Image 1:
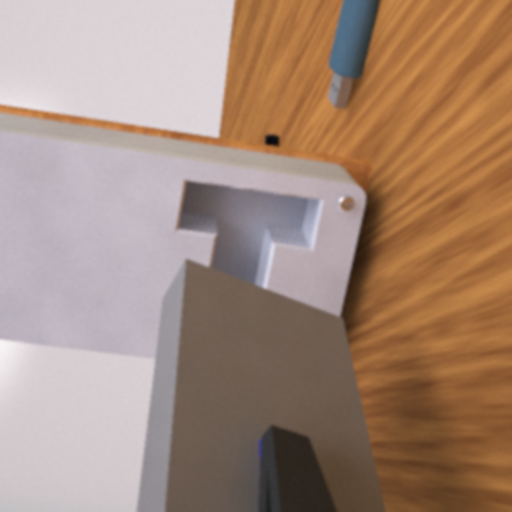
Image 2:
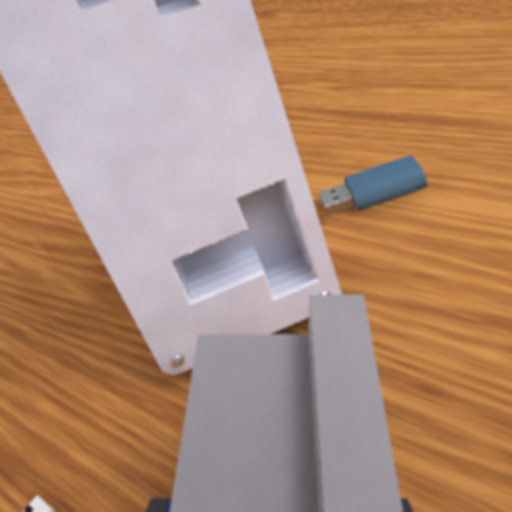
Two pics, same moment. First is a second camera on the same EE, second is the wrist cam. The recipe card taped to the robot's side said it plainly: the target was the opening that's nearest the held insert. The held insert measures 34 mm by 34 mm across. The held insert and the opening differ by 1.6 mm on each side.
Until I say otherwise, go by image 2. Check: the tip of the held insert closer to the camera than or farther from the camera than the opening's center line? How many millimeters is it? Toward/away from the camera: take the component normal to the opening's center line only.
7 mm closer
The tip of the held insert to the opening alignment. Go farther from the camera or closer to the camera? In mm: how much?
7 mm farther
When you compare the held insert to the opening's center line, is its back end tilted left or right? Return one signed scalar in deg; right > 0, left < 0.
-16
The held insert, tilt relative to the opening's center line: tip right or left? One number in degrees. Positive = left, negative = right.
-16
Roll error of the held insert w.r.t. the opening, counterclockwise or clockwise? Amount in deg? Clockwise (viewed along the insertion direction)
16° clockwise
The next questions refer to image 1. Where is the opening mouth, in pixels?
(242, 254)
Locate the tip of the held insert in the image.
(227, 346)
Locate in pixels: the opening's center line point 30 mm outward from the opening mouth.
(252, 309)
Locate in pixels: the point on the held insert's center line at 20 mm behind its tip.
(227, 435)
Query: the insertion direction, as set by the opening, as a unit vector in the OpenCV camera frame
[-0.06, -0.21, 0.98]
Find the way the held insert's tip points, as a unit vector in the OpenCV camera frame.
[0.00, -0.46, 0.89]
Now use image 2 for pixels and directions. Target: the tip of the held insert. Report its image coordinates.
(279, 355)
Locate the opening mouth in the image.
(242, 257)
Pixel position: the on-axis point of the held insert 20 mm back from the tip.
(279, 440)
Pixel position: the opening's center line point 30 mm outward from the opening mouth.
(268, 326)
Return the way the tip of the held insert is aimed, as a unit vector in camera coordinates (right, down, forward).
[0.00, -0.46, 0.89]
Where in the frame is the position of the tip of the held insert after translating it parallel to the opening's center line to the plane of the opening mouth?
(235, 238)
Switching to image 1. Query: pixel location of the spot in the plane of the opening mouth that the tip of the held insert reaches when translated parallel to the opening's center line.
(217, 251)
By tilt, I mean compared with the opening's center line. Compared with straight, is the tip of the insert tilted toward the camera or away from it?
The tip is tilted 15° toward the camera.
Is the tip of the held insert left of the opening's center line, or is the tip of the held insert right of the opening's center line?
left
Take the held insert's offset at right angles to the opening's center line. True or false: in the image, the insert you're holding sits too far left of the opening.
True
